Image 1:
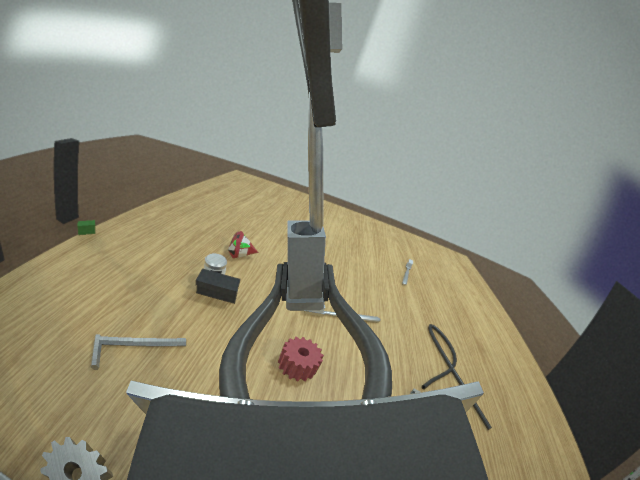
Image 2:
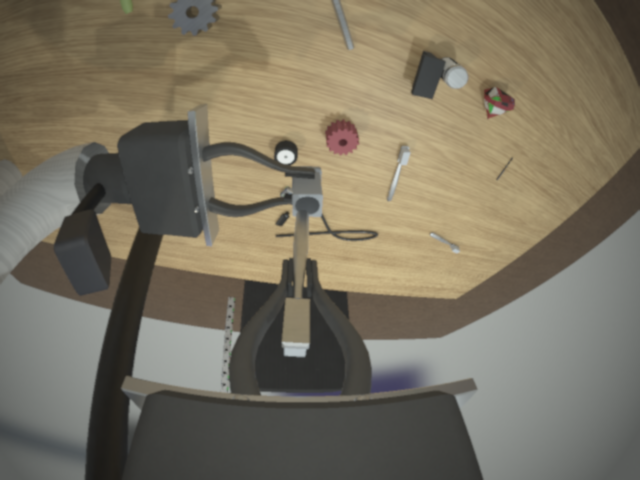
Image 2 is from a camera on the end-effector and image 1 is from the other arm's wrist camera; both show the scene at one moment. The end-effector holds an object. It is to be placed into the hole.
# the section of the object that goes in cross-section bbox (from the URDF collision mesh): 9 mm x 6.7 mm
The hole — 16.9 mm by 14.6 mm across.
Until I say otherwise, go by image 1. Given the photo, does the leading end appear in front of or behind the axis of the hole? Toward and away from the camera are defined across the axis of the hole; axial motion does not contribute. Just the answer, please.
In front
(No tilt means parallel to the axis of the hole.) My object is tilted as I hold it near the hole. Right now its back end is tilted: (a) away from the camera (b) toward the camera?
b
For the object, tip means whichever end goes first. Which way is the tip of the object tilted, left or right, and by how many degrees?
Right, 3 degrees
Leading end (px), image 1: [316, 230]
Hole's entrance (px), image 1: [305, 228]
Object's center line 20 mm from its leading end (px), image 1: [316, 191]
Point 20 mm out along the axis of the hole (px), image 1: [306, 189]
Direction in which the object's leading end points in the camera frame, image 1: [0.02, 0.88, 0.48]
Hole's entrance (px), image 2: [307, 205]
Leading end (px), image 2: [302, 212]
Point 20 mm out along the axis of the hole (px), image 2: [308, 222]
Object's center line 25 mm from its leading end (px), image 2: [301, 233]
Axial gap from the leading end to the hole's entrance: 0.3 mm
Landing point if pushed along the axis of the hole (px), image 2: [302, 212]
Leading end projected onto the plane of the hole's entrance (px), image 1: [316, 230]
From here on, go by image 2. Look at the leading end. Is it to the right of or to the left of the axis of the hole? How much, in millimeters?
3.3 mm left
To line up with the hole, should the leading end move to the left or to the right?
Right
